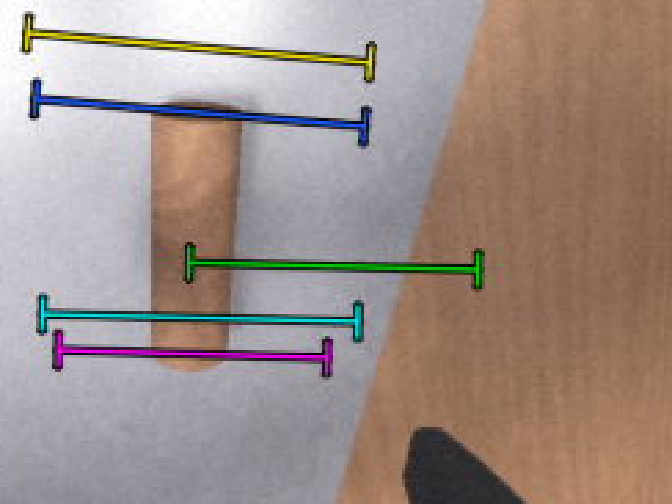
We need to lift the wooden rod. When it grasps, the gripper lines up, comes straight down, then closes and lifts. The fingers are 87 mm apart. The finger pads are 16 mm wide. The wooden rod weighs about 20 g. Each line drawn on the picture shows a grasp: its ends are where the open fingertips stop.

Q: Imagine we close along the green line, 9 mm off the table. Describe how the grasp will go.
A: A finger hits the wooden rod on the way in.
